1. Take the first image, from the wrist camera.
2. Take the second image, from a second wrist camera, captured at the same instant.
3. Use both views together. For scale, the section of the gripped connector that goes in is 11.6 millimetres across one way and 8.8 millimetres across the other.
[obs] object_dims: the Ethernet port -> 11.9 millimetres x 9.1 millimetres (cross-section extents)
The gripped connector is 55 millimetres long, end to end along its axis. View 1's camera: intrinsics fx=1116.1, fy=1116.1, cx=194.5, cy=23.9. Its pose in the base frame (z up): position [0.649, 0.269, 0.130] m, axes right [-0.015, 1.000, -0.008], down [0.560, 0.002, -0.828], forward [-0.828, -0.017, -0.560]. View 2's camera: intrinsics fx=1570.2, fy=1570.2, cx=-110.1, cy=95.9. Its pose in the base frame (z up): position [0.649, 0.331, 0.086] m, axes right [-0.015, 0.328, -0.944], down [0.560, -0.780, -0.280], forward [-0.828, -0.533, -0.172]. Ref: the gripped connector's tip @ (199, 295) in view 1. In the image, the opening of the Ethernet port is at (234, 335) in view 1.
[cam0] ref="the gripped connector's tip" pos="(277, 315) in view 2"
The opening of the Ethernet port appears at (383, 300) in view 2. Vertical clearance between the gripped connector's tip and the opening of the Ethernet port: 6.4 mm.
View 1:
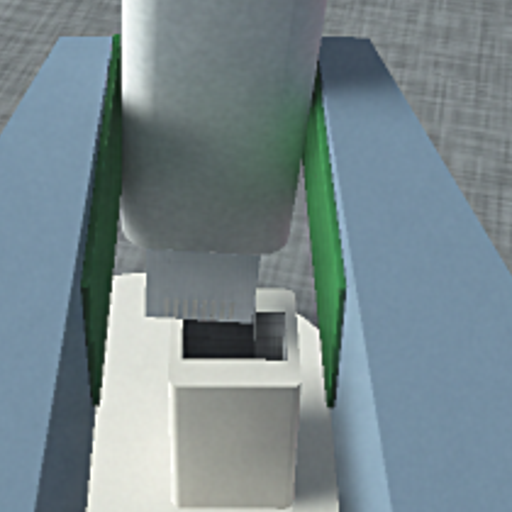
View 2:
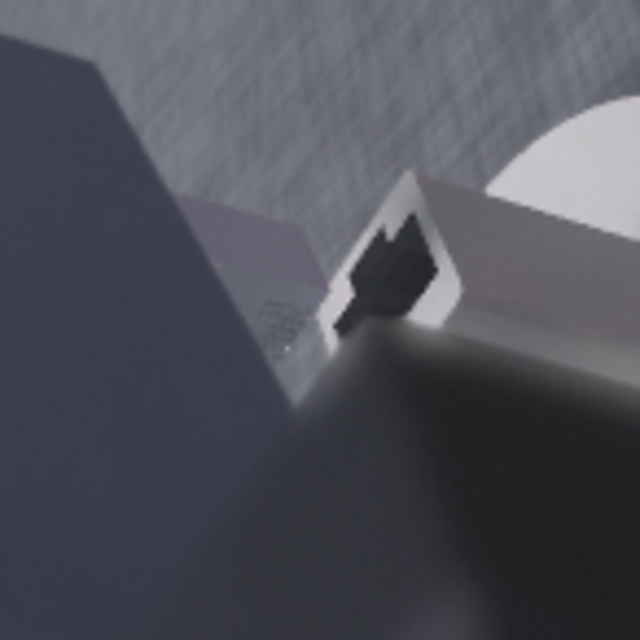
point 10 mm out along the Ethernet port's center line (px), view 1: (235, 273)
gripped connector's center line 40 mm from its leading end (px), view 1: (221, 24)
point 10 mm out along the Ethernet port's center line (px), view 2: (257, 263)
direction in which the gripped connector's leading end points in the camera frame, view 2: [0.92, 0.25, 0.30]
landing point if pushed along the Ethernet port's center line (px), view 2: (356, 337)
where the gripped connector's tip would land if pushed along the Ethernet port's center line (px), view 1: (199, 334)
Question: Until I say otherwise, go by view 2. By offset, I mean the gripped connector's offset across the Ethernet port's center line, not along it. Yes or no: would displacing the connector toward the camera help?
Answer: Yes
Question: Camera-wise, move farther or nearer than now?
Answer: Nearer
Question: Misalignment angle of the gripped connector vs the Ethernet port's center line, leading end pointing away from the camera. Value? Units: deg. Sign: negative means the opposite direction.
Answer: 7.7
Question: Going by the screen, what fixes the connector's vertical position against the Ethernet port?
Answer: Bring it higher
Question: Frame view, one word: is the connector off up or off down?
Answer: down
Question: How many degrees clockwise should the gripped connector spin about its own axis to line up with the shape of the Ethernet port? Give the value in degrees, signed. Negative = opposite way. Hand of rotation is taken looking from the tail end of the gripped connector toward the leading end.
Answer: -1.1
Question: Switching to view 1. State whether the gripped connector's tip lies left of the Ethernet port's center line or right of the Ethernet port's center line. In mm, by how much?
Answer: left, 4 mm
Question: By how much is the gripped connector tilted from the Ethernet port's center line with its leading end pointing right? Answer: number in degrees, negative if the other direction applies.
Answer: -3.2
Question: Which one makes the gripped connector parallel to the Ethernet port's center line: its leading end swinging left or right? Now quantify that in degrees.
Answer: right, 3.2 degrees
